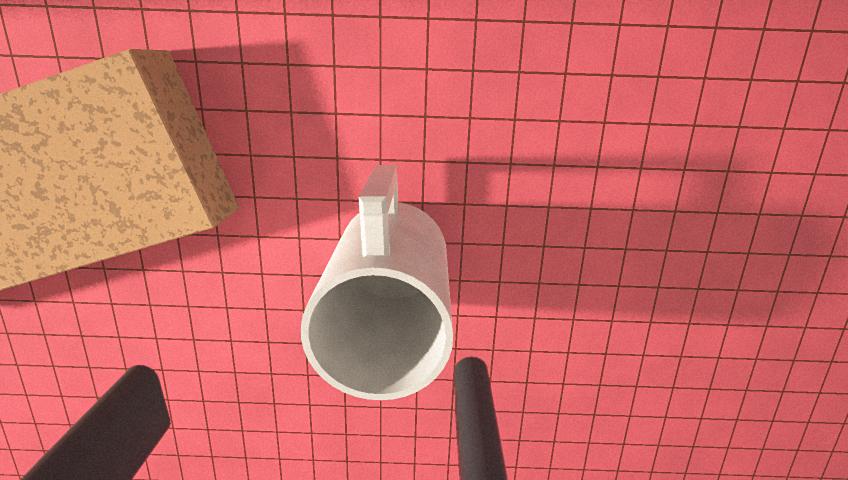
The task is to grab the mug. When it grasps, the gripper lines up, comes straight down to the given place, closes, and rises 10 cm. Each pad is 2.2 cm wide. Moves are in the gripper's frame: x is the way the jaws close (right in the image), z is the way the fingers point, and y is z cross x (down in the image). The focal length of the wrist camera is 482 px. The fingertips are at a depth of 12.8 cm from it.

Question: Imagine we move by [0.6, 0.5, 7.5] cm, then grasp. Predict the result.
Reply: The fingers miss it, and close on air.

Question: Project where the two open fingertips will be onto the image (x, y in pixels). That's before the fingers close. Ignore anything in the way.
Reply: [275, 290] and [460, 284]
